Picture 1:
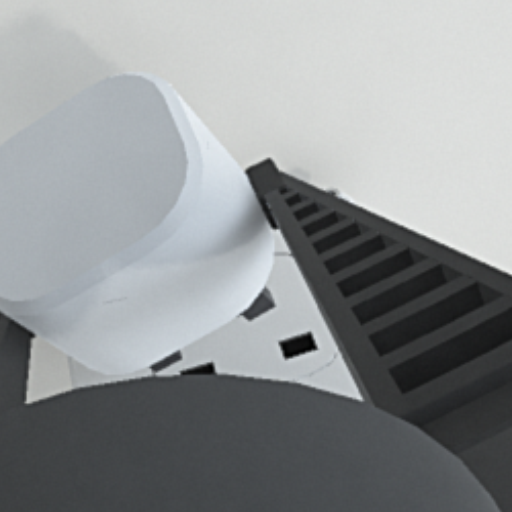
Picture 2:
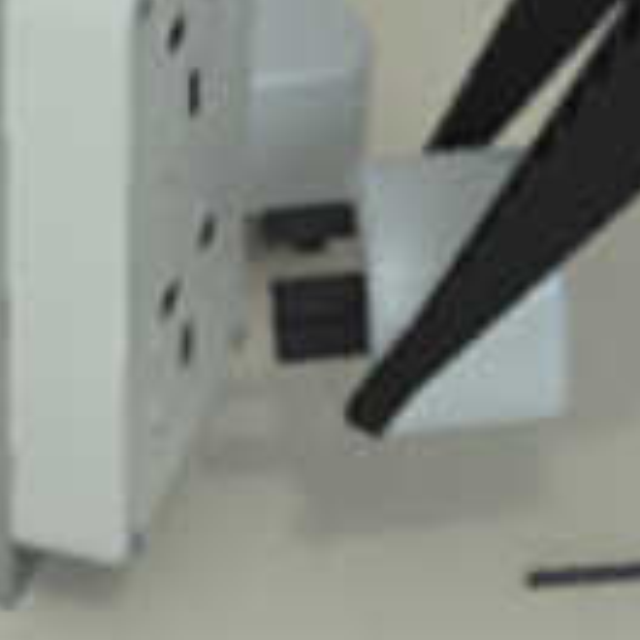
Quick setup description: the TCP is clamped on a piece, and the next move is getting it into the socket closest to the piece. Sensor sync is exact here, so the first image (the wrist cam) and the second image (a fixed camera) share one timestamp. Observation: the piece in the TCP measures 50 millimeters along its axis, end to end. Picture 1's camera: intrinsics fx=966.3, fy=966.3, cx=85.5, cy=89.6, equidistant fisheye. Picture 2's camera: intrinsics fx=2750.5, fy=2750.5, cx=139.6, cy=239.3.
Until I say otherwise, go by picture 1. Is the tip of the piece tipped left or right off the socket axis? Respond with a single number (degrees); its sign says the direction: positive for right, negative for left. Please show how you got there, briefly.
Tip at (200, 297)
30 mm back along its center line: (128, 234)
If it were straight, that would be at (174, 199)
The difference has a component of 52.8 px left
At about 5.38 px/mm, that's 52.8 / 5.38 = 9.8 mm
Its back end leans asin(9.8 / 30) = 19° that way, so its tip points right
Answer: 19
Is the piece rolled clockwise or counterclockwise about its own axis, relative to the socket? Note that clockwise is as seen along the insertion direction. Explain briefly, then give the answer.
Across its tip, its midline runs from (143, 329) to (258, 263)
Matched to the socket, that would run from (142, 327) to (258, 265)
So it's rolled about 2° counterclockwise
Answer: counterclockwise
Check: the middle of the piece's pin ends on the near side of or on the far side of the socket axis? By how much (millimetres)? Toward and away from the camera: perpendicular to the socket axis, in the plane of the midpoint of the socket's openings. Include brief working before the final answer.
Picture 1: tip at (200, 297), socket at (237, 327)
Picture 2: tip at (270, 307), socket at (187, 310)
Let g be the gap along the axis, d the offset away from picture 1's camera, and s the offset to the right in picture 1
s ≈ -6.2 mm
In picture 1 it looks 7.9 mm out along the axis: 0.6 g + 0.8 d + 0.02 s = 7.9
In picture 2 it looks 14.3 mm out along the axis: 0.97 g + 0.12 d - 0.19 s = 14.3
Solving: g = 13.5 mm, d = -0.1 mm
Answer: near side, 0.1 mm
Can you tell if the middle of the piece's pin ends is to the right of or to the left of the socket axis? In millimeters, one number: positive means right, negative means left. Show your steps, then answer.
Tip at (200, 297), socket at (237, 327)
Gap along the axis ≈ 13.4 mm
Pushed straight in, it lands at (209, 334)
Its miss has a component of 28.5 px left
Scale that way ≈ 4.58 px/mm
Offset = 28.5 / 4.58 = 6.2 mm
Answer: -6.2
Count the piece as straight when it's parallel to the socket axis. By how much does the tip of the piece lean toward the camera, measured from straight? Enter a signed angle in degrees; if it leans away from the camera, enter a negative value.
-8°
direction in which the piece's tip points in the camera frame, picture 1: [0.53, 0.54, 0.65]
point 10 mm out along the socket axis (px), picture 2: (242, 320)
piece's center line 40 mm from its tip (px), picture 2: (496, 283)
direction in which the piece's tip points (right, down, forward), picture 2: [-0.99, 0.10, 0.03]
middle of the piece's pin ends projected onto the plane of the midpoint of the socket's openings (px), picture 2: (198, 292)
